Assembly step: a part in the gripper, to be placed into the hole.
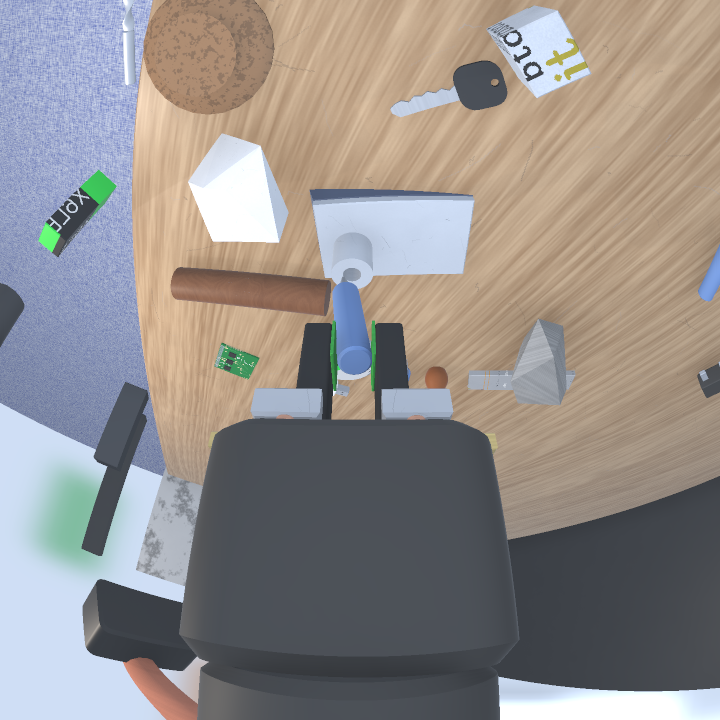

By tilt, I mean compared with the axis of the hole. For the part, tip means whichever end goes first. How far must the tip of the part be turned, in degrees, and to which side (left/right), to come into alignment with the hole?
5 degrees, right
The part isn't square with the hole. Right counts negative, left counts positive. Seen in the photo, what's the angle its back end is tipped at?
-5°
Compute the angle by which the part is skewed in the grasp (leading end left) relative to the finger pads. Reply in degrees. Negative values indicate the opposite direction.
6
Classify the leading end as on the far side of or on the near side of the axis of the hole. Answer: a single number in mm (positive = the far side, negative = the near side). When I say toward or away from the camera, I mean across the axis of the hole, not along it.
0.5
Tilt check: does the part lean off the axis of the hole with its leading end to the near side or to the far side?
far side
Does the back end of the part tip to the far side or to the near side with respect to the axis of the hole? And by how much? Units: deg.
near side, 19°
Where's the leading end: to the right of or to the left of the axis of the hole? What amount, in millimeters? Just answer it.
left, 4.4 mm
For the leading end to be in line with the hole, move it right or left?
right
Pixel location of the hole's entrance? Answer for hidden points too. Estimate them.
(352, 274)
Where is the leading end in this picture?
(343, 277)
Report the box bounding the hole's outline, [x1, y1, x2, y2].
[342, 267, 361, 281]
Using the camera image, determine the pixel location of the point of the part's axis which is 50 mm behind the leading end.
(350, 326)
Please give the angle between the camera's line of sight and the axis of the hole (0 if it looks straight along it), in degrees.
42°
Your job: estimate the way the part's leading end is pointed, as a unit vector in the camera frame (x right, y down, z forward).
[-0.09, -0.58, 0.81]
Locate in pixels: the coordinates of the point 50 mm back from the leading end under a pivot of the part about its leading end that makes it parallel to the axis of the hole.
(339, 355)
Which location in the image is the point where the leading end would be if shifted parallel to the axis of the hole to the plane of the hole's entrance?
(343, 275)
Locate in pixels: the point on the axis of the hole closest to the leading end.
(352, 277)
